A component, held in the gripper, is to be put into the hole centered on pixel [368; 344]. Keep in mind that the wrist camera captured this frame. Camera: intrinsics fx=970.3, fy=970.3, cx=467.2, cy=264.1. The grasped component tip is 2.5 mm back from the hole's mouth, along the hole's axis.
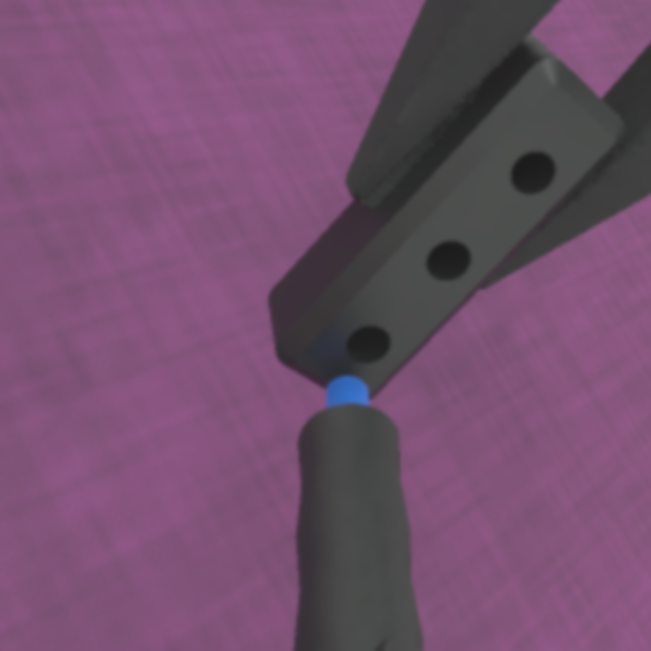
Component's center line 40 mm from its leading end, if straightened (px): (403, 627)
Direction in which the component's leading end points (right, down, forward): [-0.14, -0.50, 0.86]

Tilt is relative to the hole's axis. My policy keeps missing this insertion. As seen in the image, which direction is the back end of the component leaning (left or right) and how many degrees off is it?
Left, 7 degrees

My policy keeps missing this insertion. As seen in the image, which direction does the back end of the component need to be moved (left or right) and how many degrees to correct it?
Right, 7 degrees
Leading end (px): (346, 393)
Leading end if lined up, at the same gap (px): (371, 355)
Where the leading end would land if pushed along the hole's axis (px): (343, 382)

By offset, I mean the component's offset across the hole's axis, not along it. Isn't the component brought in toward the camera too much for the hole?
No
